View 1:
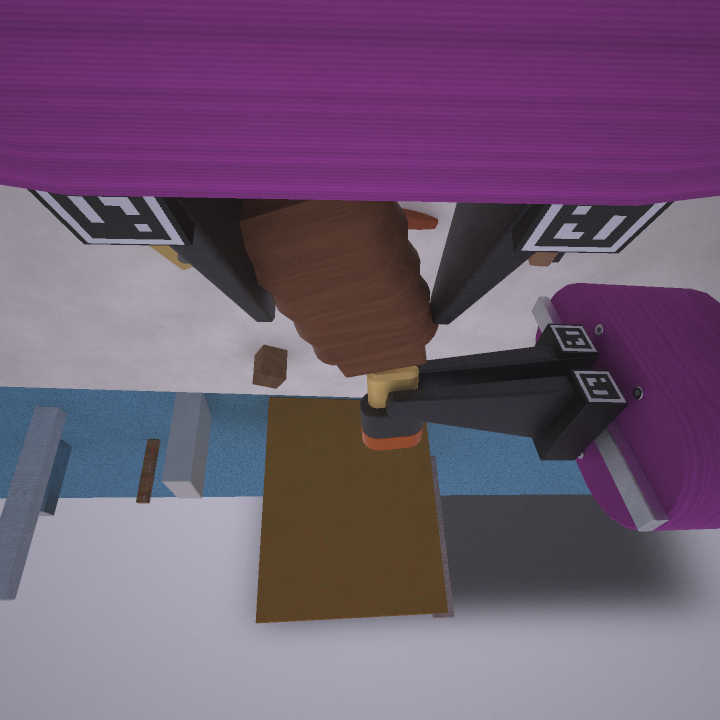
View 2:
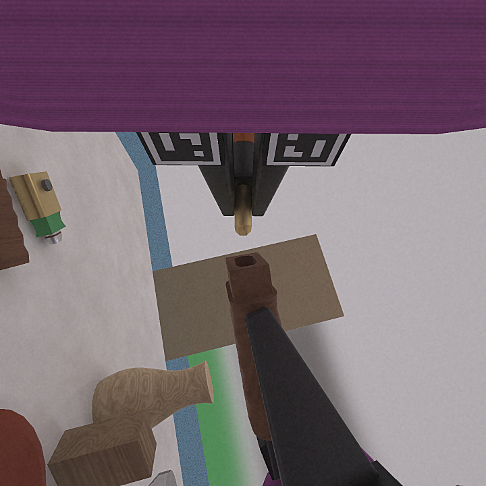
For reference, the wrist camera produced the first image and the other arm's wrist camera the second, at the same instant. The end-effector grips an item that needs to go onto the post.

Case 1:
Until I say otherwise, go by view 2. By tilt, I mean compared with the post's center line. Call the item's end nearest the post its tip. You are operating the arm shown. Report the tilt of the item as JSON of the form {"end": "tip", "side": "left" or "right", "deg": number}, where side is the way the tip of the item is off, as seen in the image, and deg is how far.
{"end": "tip", "side": "left", "deg": 9.0}
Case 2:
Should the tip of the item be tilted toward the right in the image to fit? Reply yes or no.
yes
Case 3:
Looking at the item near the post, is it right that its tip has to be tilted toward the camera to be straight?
No
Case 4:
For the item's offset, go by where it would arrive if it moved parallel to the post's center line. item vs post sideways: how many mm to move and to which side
1.0 mm, left
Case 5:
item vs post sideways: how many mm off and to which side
1.0 mm, right
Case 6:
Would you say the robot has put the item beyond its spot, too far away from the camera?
Yes
